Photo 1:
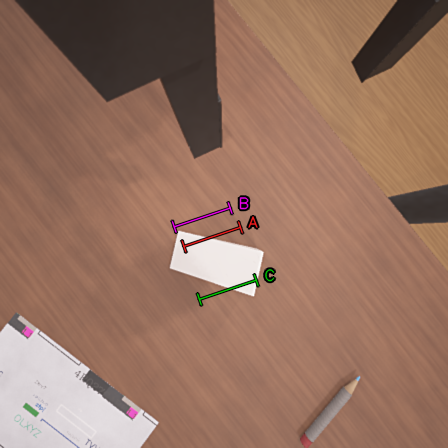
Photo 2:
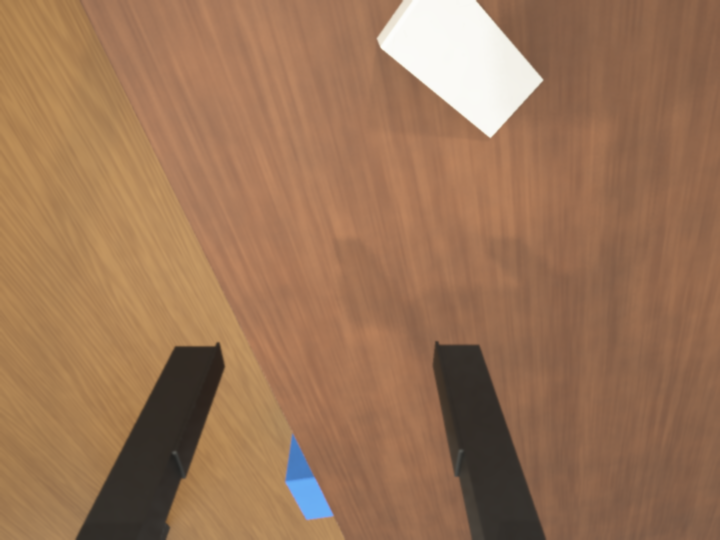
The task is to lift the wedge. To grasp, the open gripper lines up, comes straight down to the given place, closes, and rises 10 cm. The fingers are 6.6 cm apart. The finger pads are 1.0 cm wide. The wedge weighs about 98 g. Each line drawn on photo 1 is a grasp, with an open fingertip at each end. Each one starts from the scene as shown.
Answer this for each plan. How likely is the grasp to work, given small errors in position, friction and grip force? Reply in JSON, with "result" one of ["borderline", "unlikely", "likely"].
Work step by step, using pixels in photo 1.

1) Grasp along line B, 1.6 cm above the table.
Open fingertips: (174, 226) and (230, 208)
Way in: clear.
Between the pads: nothing. They close 1.4 cm to the side of it.
Answer: {"result": "unlikely"}

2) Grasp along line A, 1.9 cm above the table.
Open fingertips: (183, 246) and (240, 227)
Way in: clear.
The fingers overlap it by 0.7 cm from their tips.
They meet a corner or a slope.
That's too steep for friction to hold.
Answer: {"result": "unlikely"}
